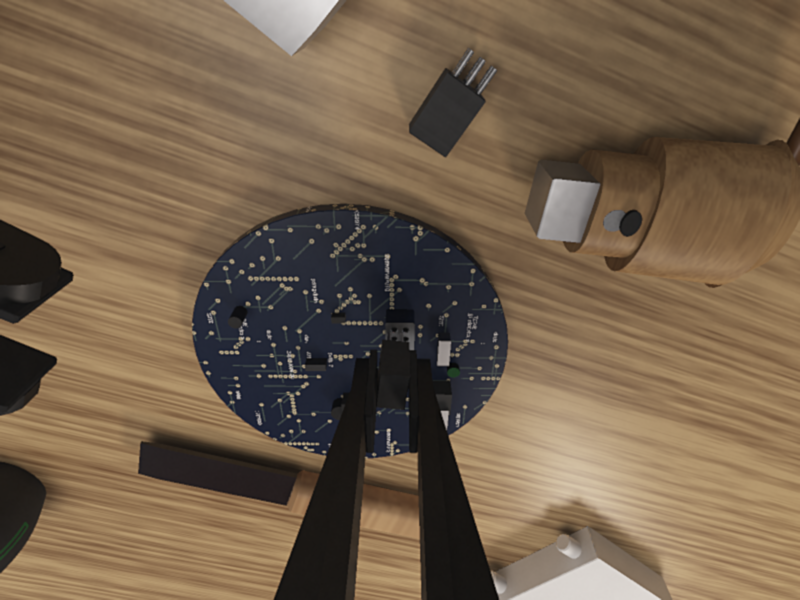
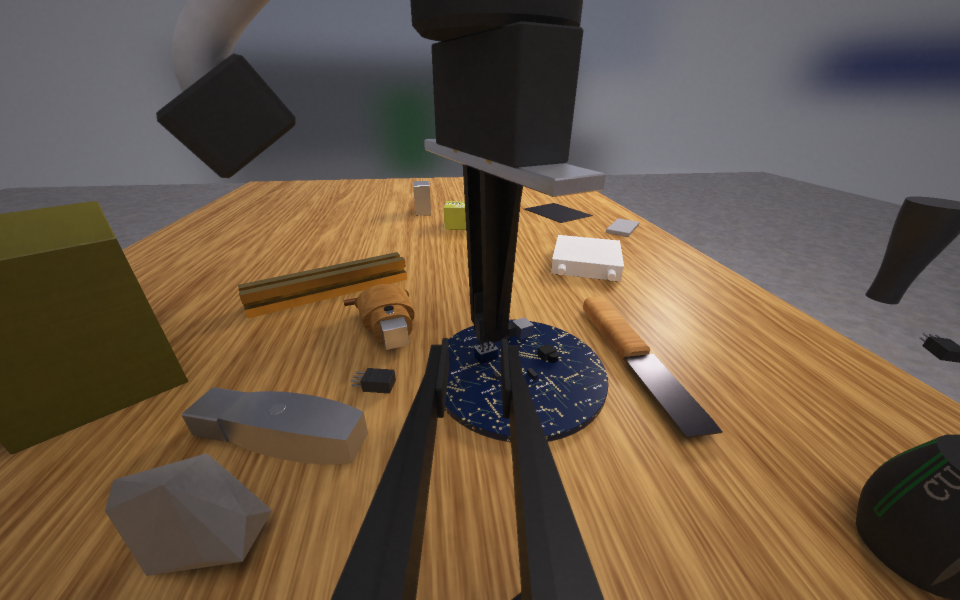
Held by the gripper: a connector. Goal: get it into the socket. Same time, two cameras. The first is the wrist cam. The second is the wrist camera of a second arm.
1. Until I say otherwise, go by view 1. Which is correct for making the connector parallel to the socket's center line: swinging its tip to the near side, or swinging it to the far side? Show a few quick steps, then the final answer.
If it were straight, the connector would be seen about 38° from end-on
It's seen about 34° from end-on
Its back end leans 38 - 34 = 4° to the near side, so its tip points to the far side
Final answer: near side
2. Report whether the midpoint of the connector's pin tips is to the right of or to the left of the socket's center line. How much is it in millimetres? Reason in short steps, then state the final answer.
Tip at [393, 343], socket at [399, 339]
Gap along the axis ≈ 2.3 mm
Pushed straight in, it lands at [394, 339]
Its miss has a component of 5.7 px left
Scale that way ≈ 3.22 px/mm
Offset = 5.7 / 3.22 = 1.8 mm
Final answer: left, 1.8 mm
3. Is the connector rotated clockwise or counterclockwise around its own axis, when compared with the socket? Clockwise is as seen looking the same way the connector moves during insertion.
clockwise
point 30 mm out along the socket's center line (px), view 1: [399, 410]
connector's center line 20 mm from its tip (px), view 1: [392, 385]
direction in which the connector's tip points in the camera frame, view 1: [0.01, -0.48, 0.88]
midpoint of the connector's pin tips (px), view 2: [487, 346]
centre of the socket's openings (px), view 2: [486, 347]
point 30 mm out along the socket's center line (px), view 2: [486, 306]
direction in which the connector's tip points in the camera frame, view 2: [0.06, 0.85, 0.52]
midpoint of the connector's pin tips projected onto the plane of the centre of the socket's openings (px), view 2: [487, 349]
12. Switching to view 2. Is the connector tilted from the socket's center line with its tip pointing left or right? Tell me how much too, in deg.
right, 4 deg
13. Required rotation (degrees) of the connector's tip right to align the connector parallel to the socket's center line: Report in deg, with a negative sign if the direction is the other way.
-4
